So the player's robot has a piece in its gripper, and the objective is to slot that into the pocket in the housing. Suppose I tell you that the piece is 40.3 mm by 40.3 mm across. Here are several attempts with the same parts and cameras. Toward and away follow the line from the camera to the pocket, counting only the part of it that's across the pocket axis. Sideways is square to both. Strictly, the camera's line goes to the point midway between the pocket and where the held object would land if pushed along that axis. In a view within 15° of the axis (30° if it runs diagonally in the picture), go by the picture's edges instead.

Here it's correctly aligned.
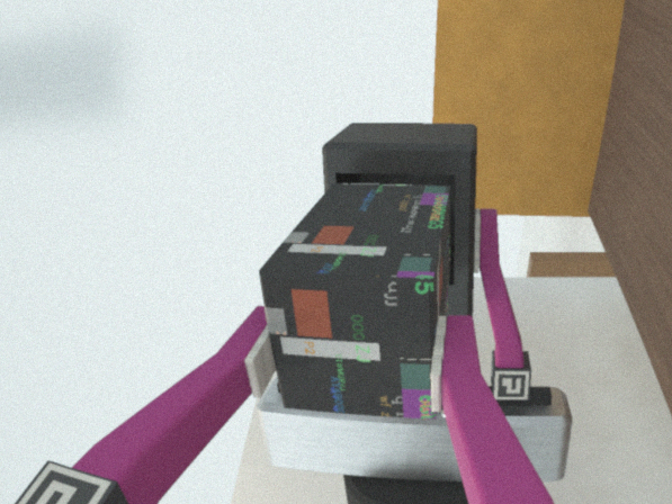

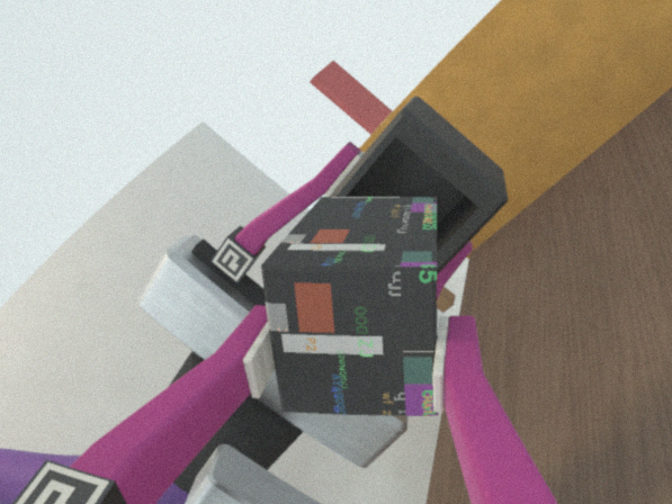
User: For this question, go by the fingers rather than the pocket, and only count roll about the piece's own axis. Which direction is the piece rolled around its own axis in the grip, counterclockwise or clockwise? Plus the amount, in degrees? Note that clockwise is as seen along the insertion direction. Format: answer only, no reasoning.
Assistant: 0°

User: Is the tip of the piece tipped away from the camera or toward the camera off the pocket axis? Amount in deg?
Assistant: 6° away

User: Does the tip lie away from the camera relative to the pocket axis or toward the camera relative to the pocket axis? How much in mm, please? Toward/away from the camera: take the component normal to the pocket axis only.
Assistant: 7 mm away
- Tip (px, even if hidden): (380, 251)

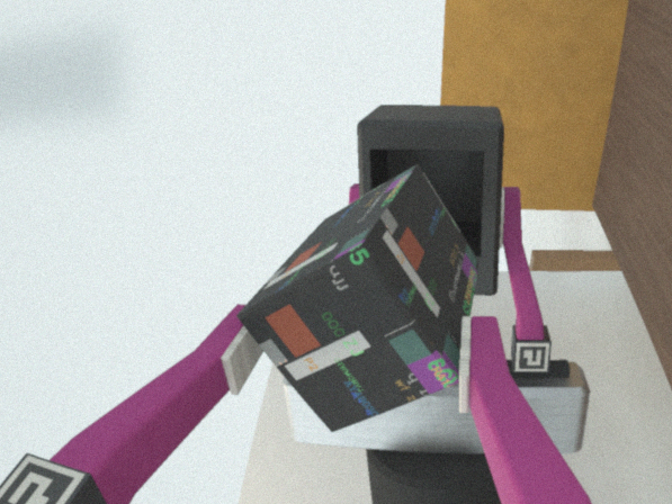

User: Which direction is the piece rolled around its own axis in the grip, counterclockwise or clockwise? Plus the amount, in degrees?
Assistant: 32° counterclockwise

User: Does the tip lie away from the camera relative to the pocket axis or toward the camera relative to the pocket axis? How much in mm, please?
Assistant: 8 mm away
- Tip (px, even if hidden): (401, 239)

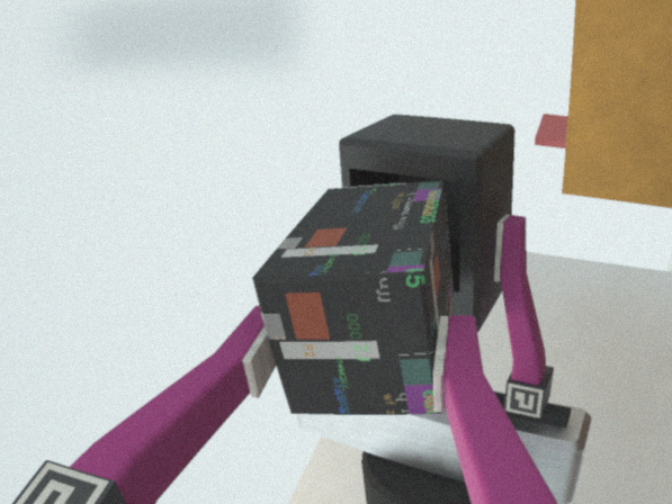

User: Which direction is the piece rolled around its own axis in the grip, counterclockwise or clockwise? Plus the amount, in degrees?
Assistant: 5° counterclockwise

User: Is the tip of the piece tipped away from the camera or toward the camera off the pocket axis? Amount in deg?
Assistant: 16° away

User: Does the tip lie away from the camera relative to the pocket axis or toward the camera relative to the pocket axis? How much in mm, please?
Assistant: 1 mm away
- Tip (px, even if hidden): (392, 238)

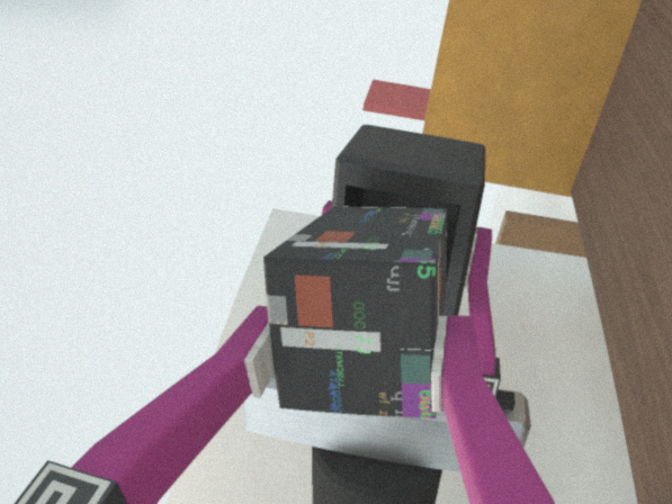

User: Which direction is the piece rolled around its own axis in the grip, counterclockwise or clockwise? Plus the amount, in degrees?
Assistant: 0°

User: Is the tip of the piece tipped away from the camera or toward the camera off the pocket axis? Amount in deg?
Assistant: 15° away

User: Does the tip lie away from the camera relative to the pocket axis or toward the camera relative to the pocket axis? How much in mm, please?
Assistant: 1 mm toward
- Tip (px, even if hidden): (390, 262)

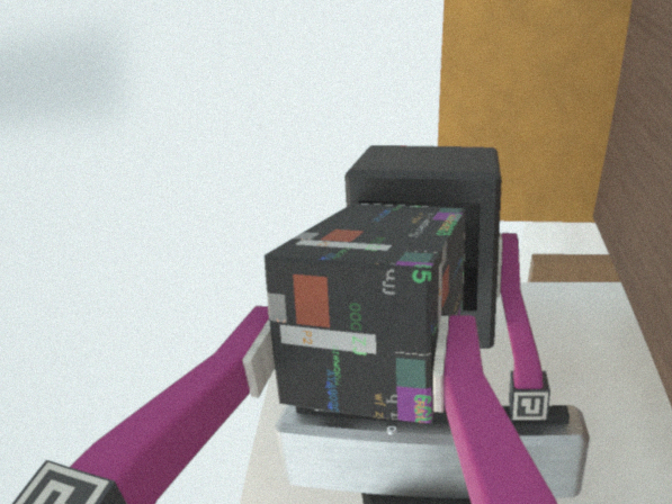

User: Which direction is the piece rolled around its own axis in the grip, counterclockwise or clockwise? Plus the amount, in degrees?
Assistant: 0°

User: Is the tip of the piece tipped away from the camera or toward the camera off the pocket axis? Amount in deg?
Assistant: 7° away
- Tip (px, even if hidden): (408, 260)

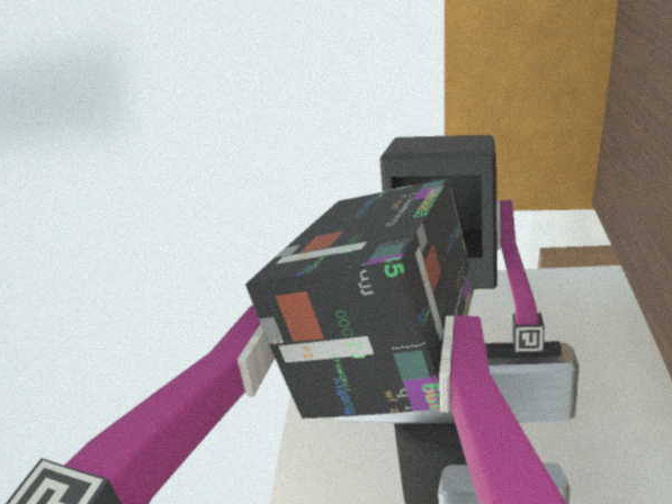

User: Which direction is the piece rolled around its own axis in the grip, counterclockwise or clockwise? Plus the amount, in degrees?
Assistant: 14° counterclockwise

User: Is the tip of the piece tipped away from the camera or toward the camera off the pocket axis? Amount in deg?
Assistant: 0°

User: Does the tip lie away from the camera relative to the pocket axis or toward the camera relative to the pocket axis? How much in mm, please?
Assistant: 15 mm toward
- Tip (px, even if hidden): (407, 242)

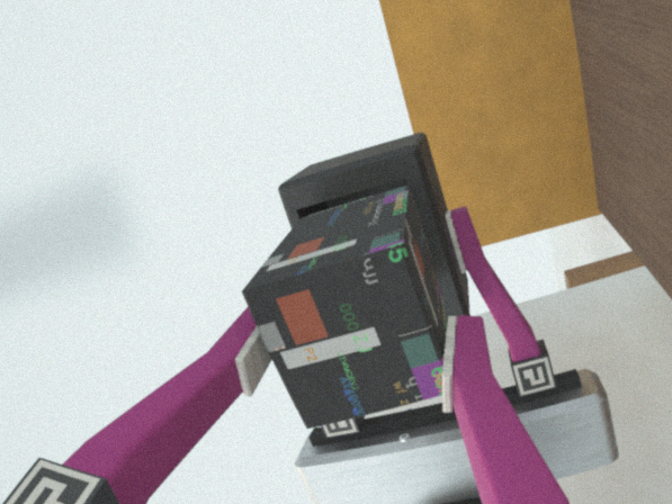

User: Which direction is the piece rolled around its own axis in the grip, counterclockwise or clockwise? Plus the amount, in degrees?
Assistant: 17° counterclockwise

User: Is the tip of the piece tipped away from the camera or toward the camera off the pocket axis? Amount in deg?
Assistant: 3° away

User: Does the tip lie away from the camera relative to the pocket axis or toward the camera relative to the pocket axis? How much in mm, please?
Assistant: 1 mm toward
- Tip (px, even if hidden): (371, 253)
